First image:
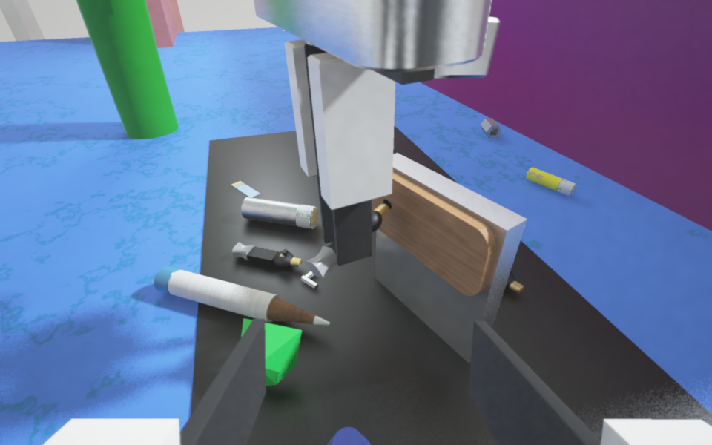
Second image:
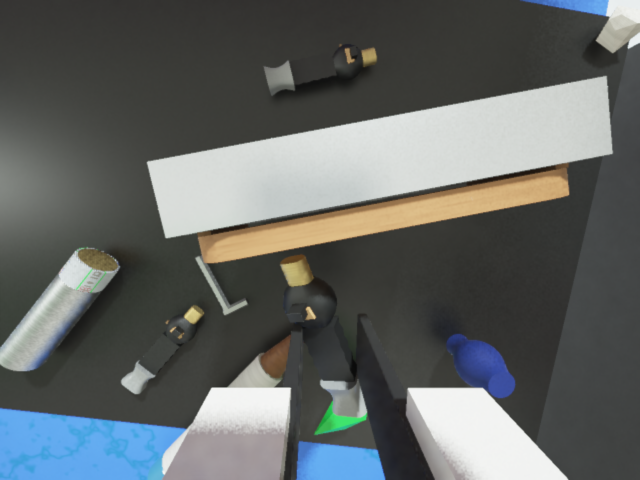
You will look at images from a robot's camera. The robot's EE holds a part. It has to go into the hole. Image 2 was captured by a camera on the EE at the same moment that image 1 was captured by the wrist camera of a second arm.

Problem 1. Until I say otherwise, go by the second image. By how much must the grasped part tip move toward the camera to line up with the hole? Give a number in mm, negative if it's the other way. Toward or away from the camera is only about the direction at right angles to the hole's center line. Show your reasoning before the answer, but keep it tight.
The second image: tip at (292, 259), hole at (276, 243)
The first image: tip at (384, 207), hole at (387, 204)
Let g be the gap along the axis, d the offset away from the second image's camera, and s the offset to the right in the second image
s ≈ 3.5 mm
In the second image it looks 5.2 mm out along the axis: 1.0 g - 0.08 d = 5.2
In the first image it looks 1.3 mm across the axis (down is positive): 0.68 d + 0.73 s = 1.3
Solving: g = 5.1 mm, d = -1.8 mm
=> -1.8

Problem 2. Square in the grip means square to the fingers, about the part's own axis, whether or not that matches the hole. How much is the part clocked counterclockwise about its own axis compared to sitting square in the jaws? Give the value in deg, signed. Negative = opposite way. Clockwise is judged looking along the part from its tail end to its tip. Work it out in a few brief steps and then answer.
Across its tip, its midline runs from (280, 261) to (304, 257)
Square in the fingers, that would run from (279, 263) to (305, 255)
So it's rolled about 21° counterclockwise
=> 21

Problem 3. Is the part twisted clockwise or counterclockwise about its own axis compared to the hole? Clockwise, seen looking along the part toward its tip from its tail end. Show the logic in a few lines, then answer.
Across its tip, its midline runs from (280, 261) to (304, 257)
Matched to the hole, that would run from (279, 264) to (305, 255)
So it's rolled about 24° counterclockwise
=> Counterclockwise

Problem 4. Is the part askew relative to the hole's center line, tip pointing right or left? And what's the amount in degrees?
Left, 11°

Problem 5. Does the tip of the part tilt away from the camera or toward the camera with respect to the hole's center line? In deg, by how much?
Toward, 12°

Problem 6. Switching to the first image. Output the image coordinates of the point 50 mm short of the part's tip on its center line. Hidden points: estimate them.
(325, 259)

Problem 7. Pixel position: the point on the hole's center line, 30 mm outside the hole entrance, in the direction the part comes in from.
(347, 220)

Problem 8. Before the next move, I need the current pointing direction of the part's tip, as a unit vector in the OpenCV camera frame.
[0.69, -0.59, 0.42]

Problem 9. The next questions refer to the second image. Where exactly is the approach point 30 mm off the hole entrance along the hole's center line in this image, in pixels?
(296, 342)

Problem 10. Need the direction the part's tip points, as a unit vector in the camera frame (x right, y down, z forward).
[-0.32, -0.89, -0.33]

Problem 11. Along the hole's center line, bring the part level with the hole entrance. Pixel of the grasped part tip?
(288, 242)

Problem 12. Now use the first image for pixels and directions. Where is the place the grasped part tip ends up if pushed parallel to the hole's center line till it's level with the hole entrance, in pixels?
(391, 204)

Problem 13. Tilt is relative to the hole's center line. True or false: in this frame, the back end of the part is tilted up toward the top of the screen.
False

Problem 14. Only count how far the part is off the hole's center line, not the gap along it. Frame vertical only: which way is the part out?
Toward the bottom

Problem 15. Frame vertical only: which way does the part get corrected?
Toward the top
